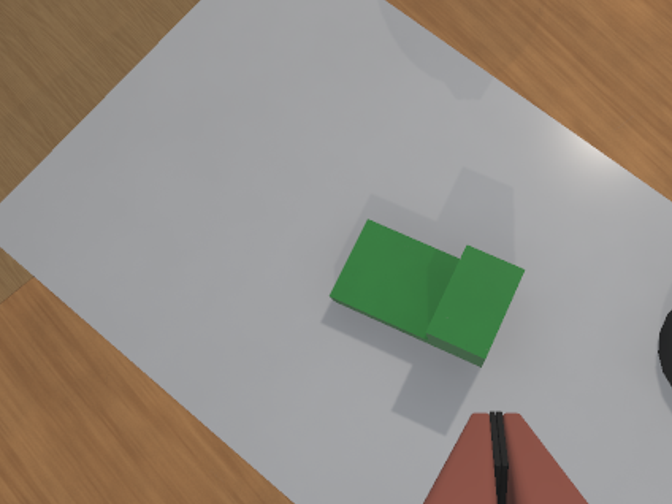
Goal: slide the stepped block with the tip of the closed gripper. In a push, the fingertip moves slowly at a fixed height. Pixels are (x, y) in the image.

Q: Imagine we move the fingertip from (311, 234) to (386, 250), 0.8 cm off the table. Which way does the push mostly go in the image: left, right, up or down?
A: right

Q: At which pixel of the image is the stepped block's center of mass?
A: (443, 298)

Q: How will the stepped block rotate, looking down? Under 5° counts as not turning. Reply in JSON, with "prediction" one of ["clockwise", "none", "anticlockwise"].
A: {"prediction": "clockwise"}
